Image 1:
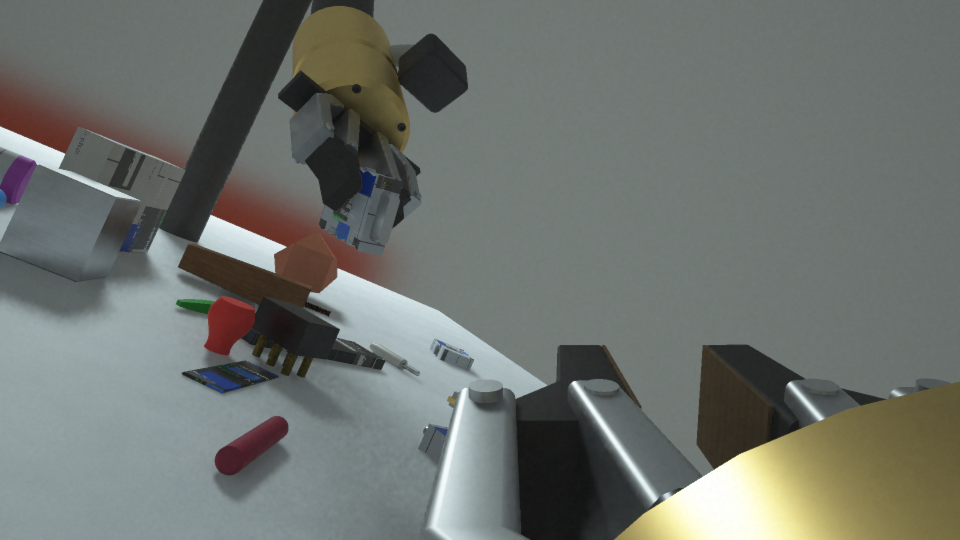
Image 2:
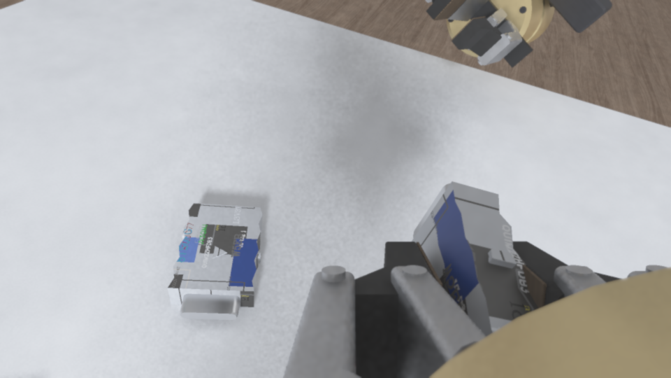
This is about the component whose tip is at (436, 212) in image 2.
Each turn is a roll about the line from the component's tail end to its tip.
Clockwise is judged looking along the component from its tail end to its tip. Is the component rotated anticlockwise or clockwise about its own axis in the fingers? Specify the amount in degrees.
19 degrees clockwise
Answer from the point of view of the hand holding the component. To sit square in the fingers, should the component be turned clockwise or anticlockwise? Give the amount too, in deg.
19 degrees anticlockwise
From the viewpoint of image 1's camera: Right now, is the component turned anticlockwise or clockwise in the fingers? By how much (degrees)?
19 degrees anticlockwise
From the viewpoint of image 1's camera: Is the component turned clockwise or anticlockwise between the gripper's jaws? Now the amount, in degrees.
19 degrees anticlockwise
